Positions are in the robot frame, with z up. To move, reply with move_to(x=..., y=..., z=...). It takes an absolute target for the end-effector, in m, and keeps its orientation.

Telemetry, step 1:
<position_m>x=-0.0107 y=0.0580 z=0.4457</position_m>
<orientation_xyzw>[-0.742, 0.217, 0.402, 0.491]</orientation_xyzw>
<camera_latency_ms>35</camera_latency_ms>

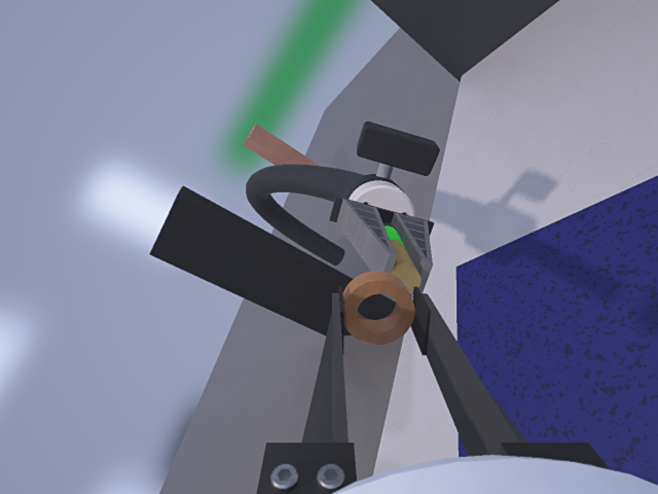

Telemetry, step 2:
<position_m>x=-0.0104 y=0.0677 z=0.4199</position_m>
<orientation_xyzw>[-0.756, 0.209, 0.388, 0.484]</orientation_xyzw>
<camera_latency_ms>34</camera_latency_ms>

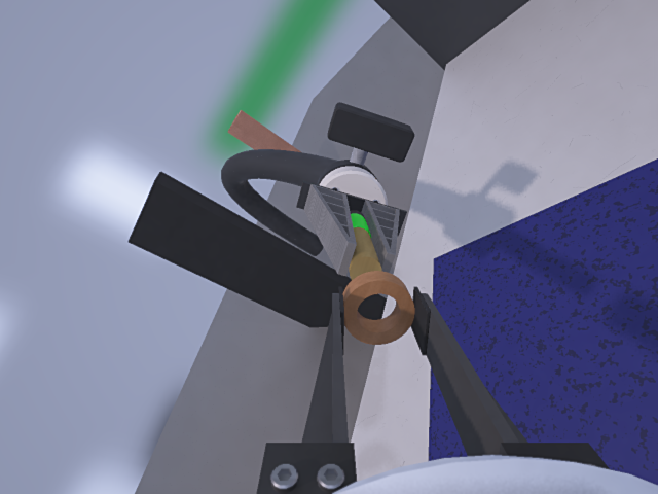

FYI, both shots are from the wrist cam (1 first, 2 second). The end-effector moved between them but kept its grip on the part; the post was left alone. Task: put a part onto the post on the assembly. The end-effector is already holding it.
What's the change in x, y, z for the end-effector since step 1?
x=0.0003 y=0.0097 z=-0.0258

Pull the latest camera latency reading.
34 ms
